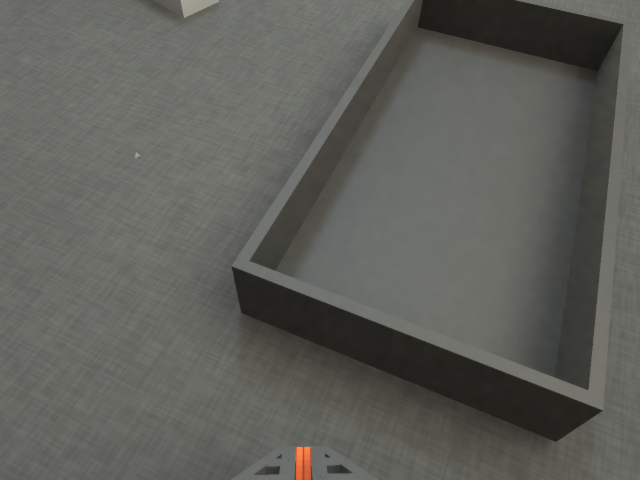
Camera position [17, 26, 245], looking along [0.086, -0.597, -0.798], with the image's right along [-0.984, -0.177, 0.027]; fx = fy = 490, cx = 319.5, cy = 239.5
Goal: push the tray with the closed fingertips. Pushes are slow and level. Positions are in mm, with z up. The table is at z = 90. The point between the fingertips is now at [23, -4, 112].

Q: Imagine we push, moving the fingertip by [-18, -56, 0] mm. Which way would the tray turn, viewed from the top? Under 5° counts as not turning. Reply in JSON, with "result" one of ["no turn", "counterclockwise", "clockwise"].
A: {"result": "no turn"}
